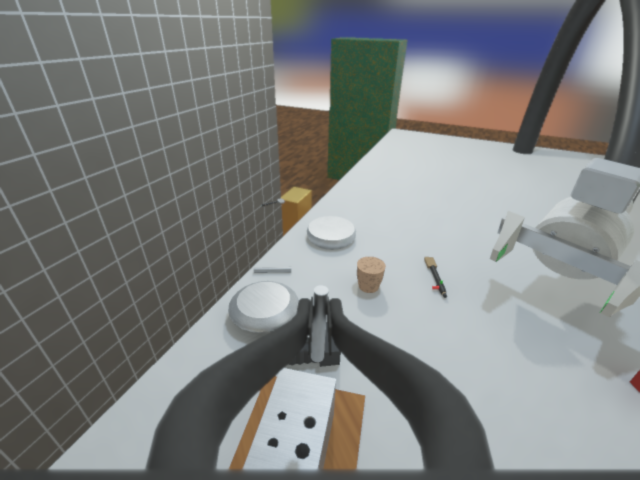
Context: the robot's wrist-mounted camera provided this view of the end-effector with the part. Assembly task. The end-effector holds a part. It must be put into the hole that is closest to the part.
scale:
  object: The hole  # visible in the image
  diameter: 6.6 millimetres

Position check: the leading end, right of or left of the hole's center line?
Right

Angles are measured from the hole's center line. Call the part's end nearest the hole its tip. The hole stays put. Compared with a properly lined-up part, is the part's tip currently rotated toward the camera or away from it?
The tip is rotated 3° toward the camera.

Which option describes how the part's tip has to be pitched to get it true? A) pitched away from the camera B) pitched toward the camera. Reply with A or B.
A

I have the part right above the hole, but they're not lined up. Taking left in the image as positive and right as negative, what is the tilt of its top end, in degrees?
-2°

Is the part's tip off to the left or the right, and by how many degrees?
The left, 2°

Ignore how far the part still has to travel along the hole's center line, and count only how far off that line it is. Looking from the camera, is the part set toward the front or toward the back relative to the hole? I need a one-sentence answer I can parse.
It is set toward the back.

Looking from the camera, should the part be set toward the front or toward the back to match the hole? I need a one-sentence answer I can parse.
It should be set toward the front.
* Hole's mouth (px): x=309, y=422
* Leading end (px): x=317, y=356
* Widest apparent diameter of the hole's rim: 11 px
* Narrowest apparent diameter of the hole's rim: 11 px
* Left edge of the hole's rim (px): x=304, y=422
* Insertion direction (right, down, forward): [-0.01, 0.84, 0.55]
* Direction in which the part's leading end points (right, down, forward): [-0.04, 0.86, 0.51]
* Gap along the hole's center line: 55.4 mm
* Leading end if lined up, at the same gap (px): x=309, y=361
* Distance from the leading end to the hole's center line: 4.6 mm
